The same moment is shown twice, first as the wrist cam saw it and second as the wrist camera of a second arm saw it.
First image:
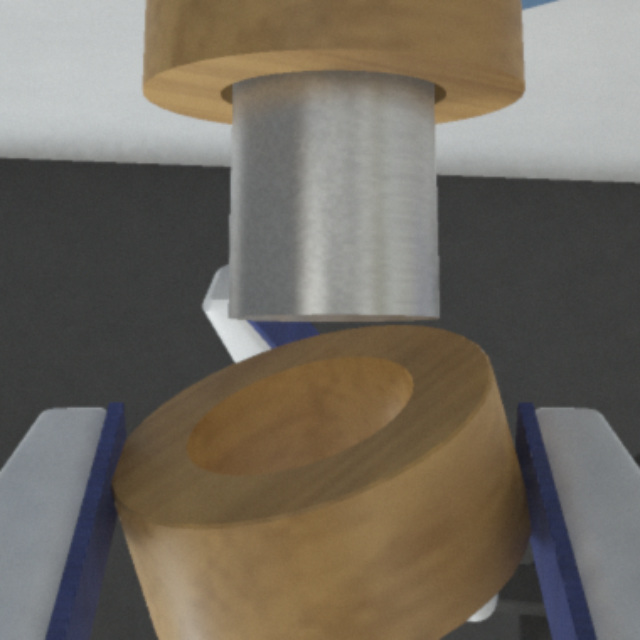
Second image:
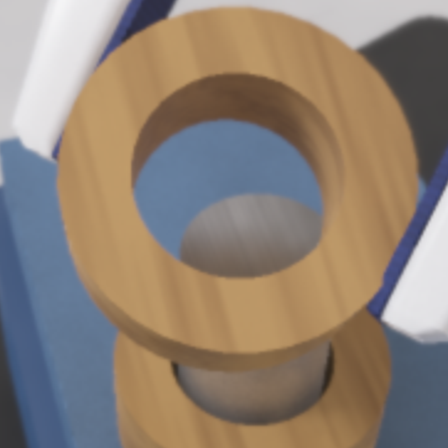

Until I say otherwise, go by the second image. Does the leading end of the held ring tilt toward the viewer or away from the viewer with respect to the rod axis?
Away
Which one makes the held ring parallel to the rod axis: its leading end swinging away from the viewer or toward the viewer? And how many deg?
Toward, 26.7°
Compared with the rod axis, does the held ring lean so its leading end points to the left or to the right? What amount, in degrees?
Left, 4.0°
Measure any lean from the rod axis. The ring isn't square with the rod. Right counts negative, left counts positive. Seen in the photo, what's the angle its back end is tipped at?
-4.0°
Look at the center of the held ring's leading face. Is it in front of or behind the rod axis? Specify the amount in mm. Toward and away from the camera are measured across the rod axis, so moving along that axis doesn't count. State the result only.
In front, 1.4 mm
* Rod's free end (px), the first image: [334, 318]
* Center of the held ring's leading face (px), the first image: [299, 411]
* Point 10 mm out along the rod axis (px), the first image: [334, 420]
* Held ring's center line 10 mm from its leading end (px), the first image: [325, 499]
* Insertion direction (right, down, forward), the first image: [0.00, -0.97, 0.26]
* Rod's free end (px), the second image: [261, 253]
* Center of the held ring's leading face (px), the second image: [227, 211]
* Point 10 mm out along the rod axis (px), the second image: [266, 202]
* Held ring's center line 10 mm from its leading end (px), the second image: [233, 189]
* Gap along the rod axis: 9.3 mm
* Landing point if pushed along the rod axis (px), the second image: [224, 259]
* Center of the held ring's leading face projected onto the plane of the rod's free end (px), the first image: [300, 319]
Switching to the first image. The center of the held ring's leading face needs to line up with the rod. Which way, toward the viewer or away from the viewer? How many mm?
Toward, 3.5 mm
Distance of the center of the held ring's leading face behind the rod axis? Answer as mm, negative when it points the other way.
3.5
